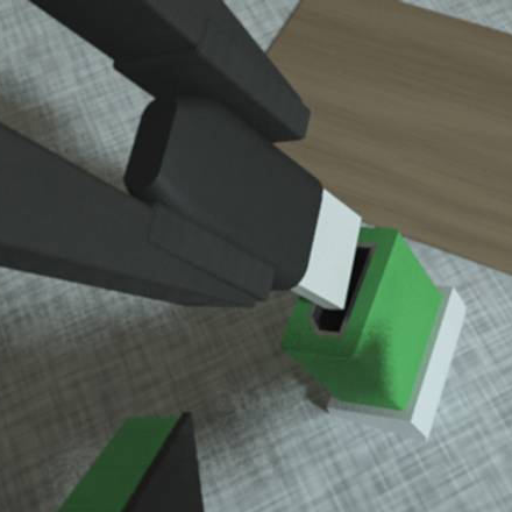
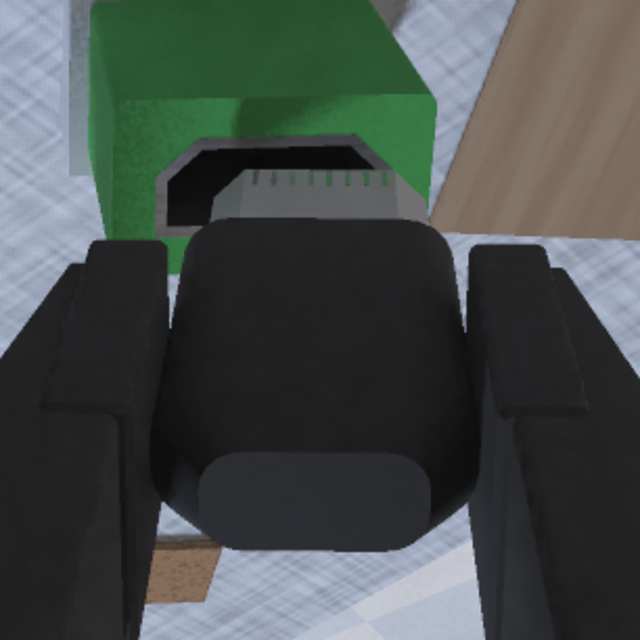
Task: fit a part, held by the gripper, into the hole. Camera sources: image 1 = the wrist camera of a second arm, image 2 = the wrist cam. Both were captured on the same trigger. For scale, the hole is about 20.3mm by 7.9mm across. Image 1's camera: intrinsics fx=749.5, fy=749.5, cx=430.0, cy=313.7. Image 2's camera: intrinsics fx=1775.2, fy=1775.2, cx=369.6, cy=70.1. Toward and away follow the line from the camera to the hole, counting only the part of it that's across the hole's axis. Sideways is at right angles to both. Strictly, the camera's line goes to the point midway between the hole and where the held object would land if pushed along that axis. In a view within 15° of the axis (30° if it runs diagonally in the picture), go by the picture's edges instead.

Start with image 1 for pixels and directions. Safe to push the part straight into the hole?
Not yet. Tilt the part's back end 11 degrees right and 5 degrees away from the camera, pivoting on its tip. Twist it 2 degrees clockwise, as seen from its back end. Move the part 3.1 mm left and 1.9 mm towards the camera. Then slide it straight in.
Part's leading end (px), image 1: (338, 263)
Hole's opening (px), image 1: (339, 287)
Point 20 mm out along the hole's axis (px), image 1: (291, 232)
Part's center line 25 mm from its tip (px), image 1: (260, 213)
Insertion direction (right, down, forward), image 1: [0.35, 0.49, 0.80]
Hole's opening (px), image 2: (275, 185)
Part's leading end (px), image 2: (319, 204)
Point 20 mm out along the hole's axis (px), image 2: (316, 287)
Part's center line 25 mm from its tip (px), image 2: (317, 327)
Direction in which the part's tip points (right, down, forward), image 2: [-0.02, -0.32, 0.95]
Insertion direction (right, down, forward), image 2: [-0.22, -0.37, 0.90]
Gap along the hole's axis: 3.8 mm
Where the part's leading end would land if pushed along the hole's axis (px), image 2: (312, 187)
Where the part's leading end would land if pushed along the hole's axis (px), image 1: (346, 273)
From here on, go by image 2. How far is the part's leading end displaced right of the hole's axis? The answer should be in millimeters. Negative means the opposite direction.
3.1
